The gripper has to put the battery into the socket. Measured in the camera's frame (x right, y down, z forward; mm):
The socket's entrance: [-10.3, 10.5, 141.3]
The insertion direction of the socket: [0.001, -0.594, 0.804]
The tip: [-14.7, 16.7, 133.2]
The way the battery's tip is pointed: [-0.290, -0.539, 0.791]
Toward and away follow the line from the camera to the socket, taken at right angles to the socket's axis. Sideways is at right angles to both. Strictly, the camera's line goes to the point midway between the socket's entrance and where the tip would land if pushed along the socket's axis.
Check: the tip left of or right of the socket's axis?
Left

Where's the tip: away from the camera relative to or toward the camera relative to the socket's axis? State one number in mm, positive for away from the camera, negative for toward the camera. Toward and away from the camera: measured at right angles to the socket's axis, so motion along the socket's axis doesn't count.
0.8

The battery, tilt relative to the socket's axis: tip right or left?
Left

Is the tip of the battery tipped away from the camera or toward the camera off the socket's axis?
Away
